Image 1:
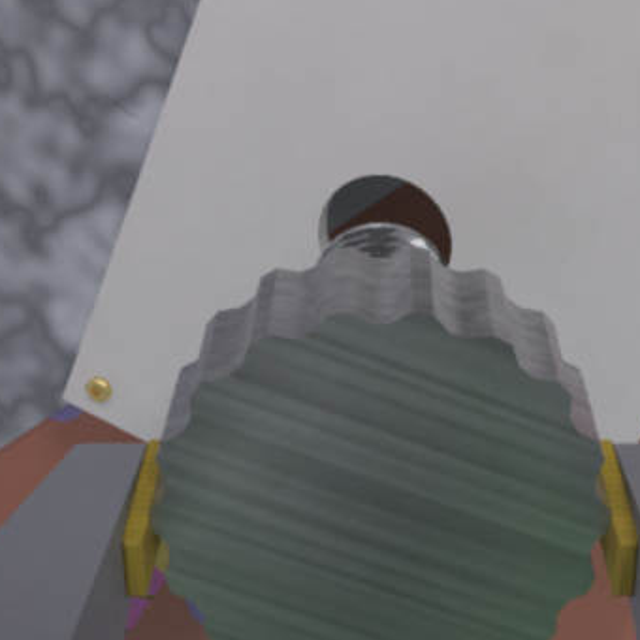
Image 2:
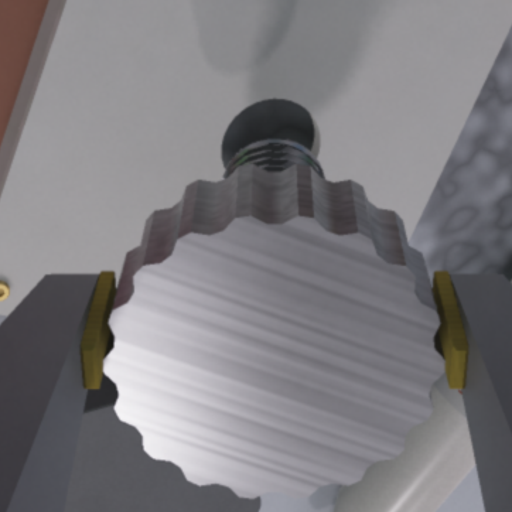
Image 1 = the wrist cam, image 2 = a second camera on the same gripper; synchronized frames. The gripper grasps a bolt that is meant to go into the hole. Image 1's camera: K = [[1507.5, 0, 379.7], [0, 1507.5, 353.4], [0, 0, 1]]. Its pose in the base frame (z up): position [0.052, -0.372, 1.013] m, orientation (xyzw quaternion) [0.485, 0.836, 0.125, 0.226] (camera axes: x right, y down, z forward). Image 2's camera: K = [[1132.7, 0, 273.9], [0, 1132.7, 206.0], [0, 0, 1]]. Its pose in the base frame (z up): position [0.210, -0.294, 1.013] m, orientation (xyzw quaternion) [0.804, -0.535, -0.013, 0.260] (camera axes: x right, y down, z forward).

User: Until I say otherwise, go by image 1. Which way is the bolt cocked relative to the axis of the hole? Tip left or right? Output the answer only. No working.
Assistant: Left
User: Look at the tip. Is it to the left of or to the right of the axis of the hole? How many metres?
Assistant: Right, 0.004 m
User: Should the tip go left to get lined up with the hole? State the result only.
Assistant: Yes
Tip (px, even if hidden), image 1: (380, 285)
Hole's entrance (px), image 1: (384, 240)
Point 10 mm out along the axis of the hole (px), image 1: (366, 265)
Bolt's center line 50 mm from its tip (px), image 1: (380, 469)
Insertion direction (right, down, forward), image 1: [0.26, -0.43, 0.87]
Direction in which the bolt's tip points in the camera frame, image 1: [0.00, -0.44, 0.90]
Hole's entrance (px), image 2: (271, 147)
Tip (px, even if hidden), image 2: (274, 183)
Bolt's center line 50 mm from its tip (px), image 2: (274, 327)
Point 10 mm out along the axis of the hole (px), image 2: (284, 166)
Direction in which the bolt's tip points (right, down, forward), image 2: [0.00, -0.44, 0.90]
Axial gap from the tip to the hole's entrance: 0.017 m
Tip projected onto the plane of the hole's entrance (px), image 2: (253, 149)
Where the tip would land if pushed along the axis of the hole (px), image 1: (408, 242)
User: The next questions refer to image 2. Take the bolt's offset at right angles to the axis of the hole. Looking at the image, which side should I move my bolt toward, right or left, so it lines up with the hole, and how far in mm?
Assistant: Right, 4 mm
